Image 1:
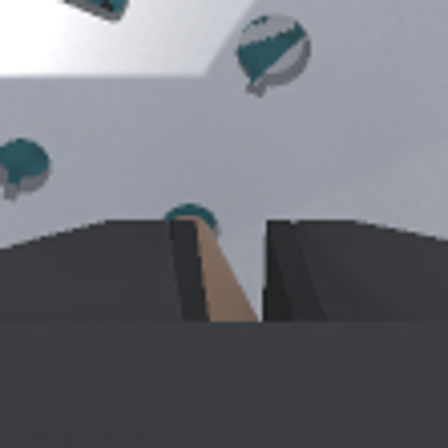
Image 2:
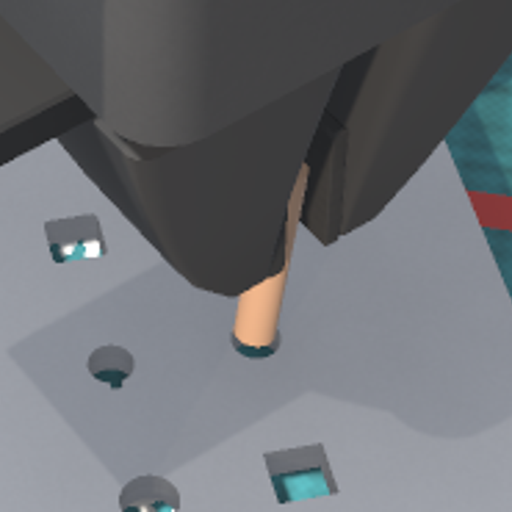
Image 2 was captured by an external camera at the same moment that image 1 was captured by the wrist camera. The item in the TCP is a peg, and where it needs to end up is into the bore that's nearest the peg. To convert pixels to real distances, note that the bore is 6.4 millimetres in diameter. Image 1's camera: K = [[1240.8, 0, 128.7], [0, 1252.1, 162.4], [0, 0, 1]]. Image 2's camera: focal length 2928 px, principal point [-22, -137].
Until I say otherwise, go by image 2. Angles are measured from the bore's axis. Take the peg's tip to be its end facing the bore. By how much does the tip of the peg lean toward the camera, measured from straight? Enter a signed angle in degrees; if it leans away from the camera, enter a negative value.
5.3°
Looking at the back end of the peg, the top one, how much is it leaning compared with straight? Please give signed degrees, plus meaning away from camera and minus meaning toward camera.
+5.3°
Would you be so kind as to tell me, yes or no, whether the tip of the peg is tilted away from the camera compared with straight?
No
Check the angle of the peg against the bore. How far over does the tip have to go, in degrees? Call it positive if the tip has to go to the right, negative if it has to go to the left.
+5.6°
